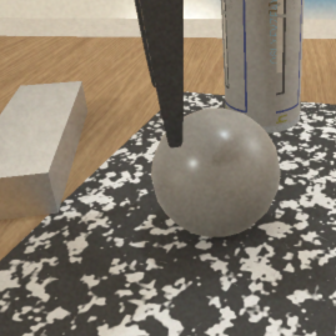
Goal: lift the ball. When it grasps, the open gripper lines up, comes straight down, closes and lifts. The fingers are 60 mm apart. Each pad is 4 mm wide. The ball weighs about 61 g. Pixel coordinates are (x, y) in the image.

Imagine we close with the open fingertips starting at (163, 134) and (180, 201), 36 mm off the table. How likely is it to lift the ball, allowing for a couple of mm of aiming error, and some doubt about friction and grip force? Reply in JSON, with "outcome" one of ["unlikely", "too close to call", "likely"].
{"outcome": "too close to call"}
